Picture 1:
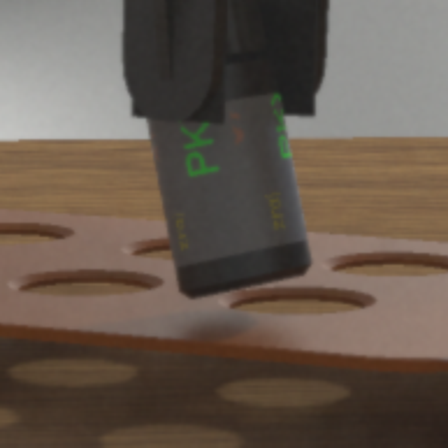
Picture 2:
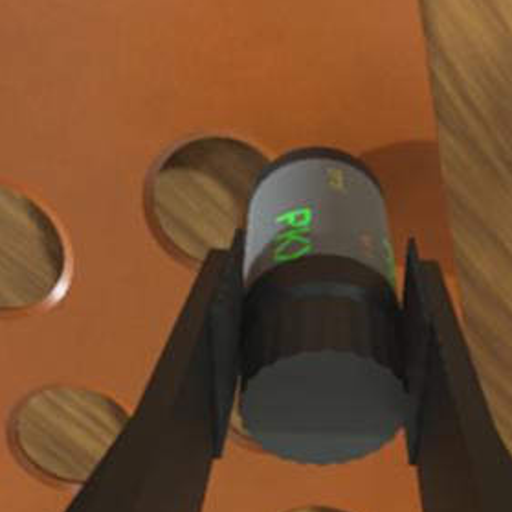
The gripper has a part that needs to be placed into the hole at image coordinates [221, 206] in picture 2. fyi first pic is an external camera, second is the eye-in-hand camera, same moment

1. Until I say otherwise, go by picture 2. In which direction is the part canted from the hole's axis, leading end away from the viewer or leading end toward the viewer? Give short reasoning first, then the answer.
If it were straight, the part would be seen about 17° from end-on
It's seen about 32° from end-on
Its tail end leans 32 - 17 = 15° away from the viewer, so its leading end points toward the viewer
So: toward

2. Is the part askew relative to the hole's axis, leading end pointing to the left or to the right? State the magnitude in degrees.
2 degrees left

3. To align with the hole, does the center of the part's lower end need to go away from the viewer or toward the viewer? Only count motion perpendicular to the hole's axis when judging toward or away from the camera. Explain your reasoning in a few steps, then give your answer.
Picture 2: leading end at [317, 201], hole at [221, 206]
Picture 1: leading end at [248, 287], hole at [297, 300]
Let g be the gap along the axis, d the offset away from picture 2's camera, and s the offset to the right in picture 2
s ≈ 19.2 mm
In picture 2 it looks -7.0 mm out along the axis: 0.31 g + 0.93 d - 0.18 s = -7.0
In picture 1 it looks 2.4 mm out along the axis: 0.98 g + 0.13 d - 0.12 s = 2.4
Solving: g = 5.6 mm, d = -5.7 mm
So: away
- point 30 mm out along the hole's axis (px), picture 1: [300, 152]
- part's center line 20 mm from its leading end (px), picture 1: [228, 187]
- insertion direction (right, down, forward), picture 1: [-0.02, 1.00, 0.01]
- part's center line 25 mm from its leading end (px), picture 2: [320, 278]
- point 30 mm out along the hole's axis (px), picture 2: [205, 258]
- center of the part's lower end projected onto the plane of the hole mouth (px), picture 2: [317, 193]
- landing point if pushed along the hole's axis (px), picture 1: [247, 316]

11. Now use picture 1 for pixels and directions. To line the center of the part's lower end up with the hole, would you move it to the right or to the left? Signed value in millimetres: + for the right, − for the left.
9.9

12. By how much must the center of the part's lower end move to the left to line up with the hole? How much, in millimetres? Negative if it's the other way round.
-9.9

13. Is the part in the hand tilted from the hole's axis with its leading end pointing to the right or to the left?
right

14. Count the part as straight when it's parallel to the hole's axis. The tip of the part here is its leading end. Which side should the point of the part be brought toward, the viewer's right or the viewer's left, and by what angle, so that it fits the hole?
The viewer's left, 12°
